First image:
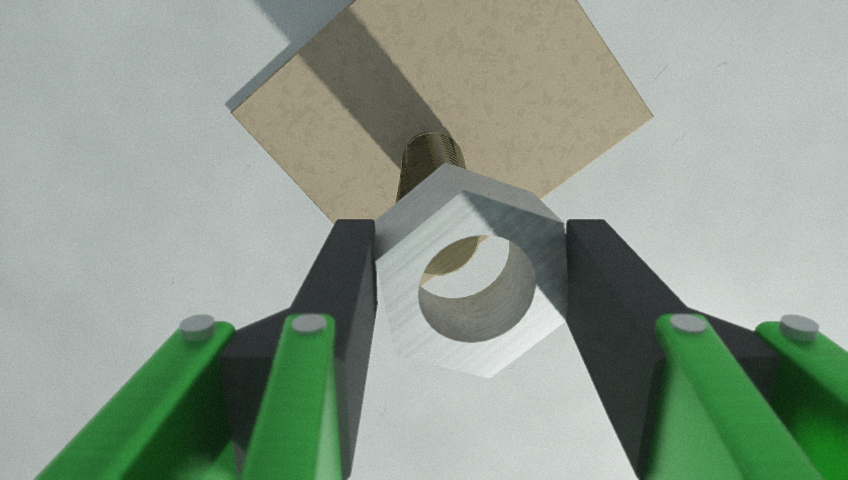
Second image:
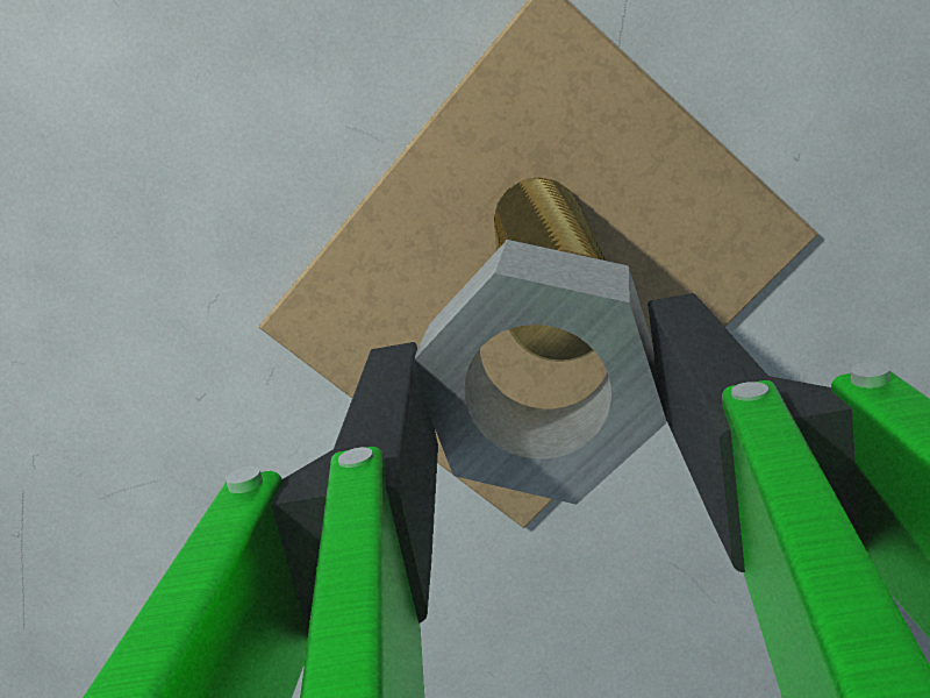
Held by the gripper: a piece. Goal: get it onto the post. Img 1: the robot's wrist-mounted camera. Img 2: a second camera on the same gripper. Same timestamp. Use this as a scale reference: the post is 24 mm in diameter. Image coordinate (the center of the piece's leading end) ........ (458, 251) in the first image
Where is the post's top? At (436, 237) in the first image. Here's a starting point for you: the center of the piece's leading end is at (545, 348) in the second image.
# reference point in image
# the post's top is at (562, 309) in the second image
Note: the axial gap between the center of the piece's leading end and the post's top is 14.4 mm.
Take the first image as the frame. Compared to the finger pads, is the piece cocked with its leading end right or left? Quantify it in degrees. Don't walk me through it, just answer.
left, 8°
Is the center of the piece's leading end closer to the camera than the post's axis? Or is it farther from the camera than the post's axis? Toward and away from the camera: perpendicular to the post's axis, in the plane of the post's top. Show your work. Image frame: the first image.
The first image: leading end at (458, 251), post at (436, 237)
The second image: leading end at (545, 348), post at (562, 309)
Let g be the gap along the axis, d the offset away from the first image's camera, and s the offset to the right in the first image
s ≈ 5.0 mm
In the first image it looks 3.7 mm out along the axis: 0.38 g + 0.93 d - 0.04 s = 3.7
In the second image it looks 6.2 mm out along the axis: 0.33 g - 0.94 d - 0.01 s = 6.2
Solving: g = 14.3 mm, d = -1.6 mm
Answer: closer
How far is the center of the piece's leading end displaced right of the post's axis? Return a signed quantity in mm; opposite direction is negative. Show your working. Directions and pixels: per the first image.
Leading end at (458, 251), post at (436, 237)
Gap along the axis ≈ 14.4 mm
Pushed straight on, it lands at (455, 229)
Its miss has a component of 19.4 px right
Scale that way ≈ 3.85 px/mm
Offset = 19.4 / 3.85 = 5.0 mm
Answer: 5.0
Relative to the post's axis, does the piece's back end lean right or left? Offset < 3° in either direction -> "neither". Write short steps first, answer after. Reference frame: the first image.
Leading end at (458, 251)
20 mm back along its center line: (477, 290)
If it were straight, that would be at (463, 290)
The difference has a component of 13.7 px right
At about 4.87 px/mm, that's 13.7 / 4.87 = 2.8 mm
Its back end leans asin(2.8 / 20) = 8° that way, so its leading end points left
Answer: right
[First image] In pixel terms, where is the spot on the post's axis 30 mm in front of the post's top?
(439, 289)
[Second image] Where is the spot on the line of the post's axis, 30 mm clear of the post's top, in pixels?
(578, 364)
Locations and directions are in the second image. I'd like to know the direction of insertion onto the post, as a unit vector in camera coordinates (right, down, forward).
[0.00, -0.35, 0.94]
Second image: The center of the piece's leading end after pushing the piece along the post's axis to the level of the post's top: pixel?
(539, 323)
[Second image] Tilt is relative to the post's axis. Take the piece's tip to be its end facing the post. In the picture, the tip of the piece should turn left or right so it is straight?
left
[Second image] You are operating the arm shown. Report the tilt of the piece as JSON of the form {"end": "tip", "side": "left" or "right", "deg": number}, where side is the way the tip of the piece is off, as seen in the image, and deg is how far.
{"end": "tip", "side": "right", "deg": 8}
